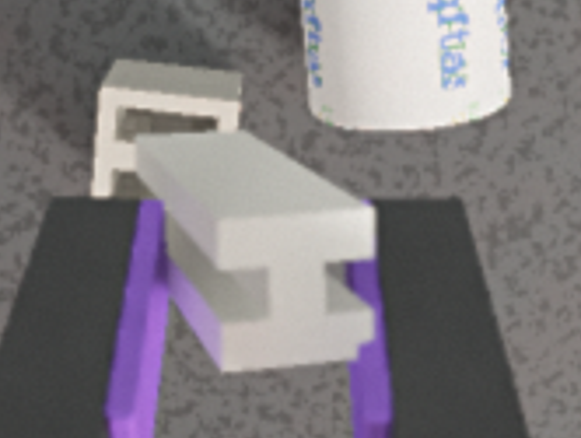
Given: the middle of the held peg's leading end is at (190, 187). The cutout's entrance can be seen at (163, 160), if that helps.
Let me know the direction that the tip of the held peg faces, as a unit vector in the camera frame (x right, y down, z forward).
[-0.26, -0.02, 0.97]

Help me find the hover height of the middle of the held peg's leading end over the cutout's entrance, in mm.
20.5 mm

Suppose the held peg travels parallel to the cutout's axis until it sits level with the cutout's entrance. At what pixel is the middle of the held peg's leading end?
(201, 137)

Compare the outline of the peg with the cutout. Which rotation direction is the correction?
Clockwise

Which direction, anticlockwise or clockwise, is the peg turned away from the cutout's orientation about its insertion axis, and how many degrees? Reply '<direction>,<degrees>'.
anticlockwise,6

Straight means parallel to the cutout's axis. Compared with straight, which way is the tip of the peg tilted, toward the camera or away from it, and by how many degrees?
Away from the camera, 11°

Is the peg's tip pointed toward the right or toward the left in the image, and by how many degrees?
Toward the left, 13°

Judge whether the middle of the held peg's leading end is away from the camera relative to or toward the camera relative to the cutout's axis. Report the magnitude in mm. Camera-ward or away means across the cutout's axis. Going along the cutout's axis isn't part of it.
Toward, 4.4 mm

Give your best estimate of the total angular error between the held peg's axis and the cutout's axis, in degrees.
17°
